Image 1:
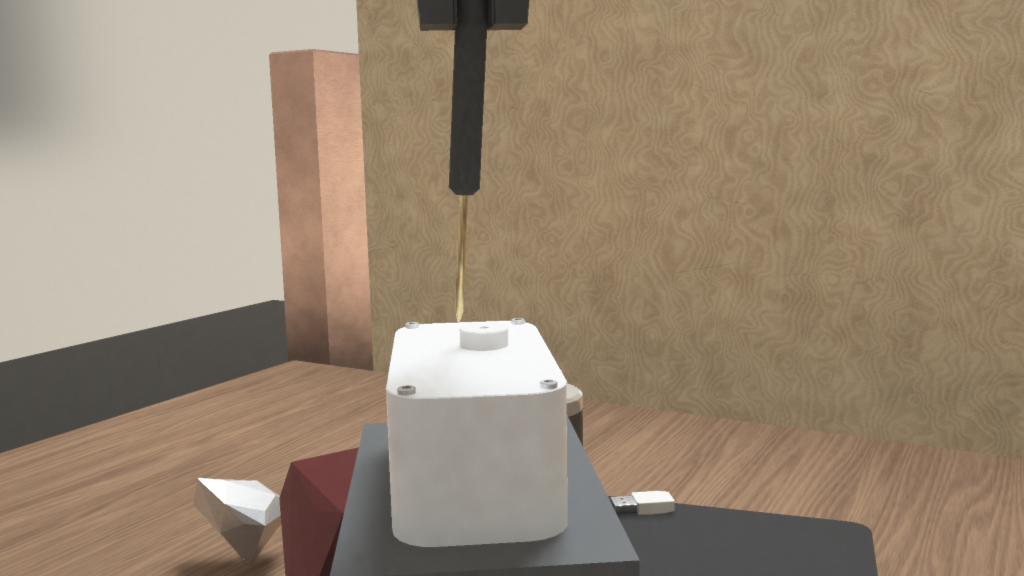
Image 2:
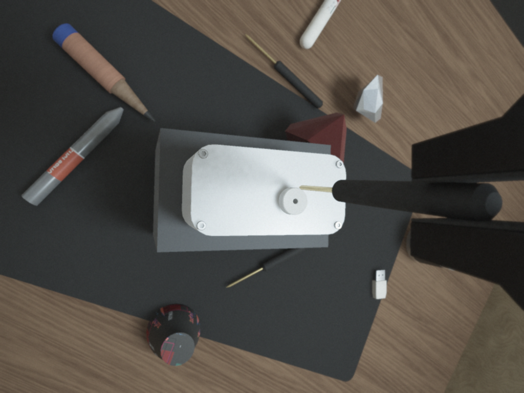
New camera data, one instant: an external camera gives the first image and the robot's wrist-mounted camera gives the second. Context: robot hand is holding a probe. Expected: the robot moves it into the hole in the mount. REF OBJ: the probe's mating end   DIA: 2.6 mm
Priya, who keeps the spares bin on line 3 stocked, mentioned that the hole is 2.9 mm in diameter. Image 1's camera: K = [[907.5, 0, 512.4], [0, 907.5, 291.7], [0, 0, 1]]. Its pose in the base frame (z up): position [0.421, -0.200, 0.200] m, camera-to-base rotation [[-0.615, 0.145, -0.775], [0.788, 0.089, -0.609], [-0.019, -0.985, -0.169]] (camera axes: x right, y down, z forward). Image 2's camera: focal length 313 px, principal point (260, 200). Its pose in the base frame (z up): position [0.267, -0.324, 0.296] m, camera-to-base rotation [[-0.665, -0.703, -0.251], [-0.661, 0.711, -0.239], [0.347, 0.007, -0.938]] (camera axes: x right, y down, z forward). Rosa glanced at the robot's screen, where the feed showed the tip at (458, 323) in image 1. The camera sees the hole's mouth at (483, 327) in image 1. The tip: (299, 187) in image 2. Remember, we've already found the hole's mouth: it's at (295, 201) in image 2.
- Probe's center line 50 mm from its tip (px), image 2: (352, 191)
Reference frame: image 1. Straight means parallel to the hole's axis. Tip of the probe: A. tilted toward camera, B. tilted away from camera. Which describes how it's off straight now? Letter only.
B
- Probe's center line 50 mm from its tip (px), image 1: (465, 160)
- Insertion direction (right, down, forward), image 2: [-0.35, -0.01, 0.94]
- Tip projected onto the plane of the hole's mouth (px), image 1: (458, 327)
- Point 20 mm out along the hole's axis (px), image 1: (482, 263)
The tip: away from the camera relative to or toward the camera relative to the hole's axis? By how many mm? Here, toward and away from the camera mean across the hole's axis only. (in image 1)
Away, 1.0 mm
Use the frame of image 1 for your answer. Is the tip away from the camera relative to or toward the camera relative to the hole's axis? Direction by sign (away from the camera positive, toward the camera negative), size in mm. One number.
1.0
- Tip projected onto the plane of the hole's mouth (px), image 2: (298, 187)
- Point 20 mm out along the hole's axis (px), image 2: (314, 201)
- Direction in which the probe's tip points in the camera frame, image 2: [-0.31, -0.08, 0.95]
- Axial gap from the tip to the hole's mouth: 1.3 mm
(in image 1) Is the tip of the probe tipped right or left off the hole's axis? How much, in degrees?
Left, 4 deg
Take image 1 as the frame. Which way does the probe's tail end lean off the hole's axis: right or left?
Right
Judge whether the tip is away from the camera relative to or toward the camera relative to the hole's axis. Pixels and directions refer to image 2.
Away
